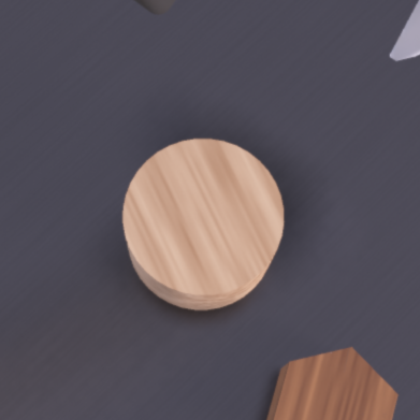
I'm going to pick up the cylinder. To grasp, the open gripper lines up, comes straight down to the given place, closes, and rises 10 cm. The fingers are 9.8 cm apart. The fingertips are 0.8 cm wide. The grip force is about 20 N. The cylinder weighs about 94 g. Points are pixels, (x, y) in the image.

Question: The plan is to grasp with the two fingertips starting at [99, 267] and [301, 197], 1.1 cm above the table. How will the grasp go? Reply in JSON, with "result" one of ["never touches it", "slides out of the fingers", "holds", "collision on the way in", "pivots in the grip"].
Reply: {"result": "holds"}
